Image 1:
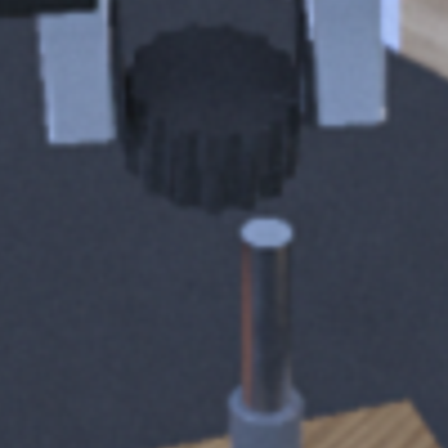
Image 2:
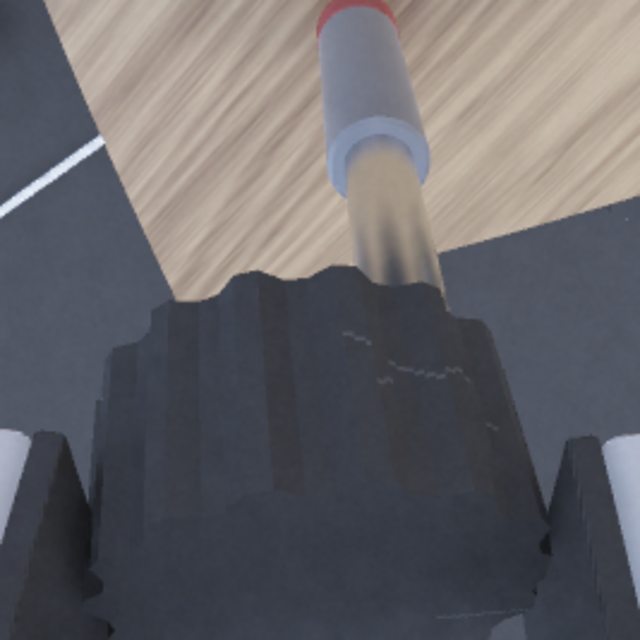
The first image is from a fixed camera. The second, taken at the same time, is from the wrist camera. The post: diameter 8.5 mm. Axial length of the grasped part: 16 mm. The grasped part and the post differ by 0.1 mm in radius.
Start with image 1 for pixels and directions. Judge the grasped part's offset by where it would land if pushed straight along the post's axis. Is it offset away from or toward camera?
Away
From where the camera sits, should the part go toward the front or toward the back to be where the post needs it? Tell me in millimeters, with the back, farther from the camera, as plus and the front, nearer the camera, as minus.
-5.1 mm
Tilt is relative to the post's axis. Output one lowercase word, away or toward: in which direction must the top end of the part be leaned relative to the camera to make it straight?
away
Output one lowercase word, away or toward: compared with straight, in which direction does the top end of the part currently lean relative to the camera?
toward
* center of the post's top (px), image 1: (266, 232)
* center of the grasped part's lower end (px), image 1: (209, 154)
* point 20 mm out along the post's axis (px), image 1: (267, 131)
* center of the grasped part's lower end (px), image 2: (302, 409)
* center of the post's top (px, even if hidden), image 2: (410, 354)
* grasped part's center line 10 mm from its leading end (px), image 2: (315, 523)
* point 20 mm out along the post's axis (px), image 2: (439, 530)
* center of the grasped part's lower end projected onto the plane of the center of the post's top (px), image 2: (300, 308)
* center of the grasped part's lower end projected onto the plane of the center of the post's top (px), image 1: (209, 215)
